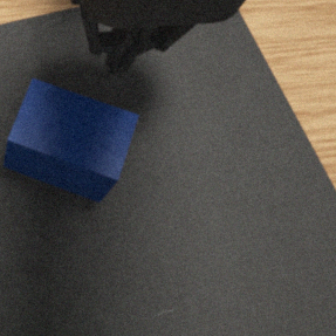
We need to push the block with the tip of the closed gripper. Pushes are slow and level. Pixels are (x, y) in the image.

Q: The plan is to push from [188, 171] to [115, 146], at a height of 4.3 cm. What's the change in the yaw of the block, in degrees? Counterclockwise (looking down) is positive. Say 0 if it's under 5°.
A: 0
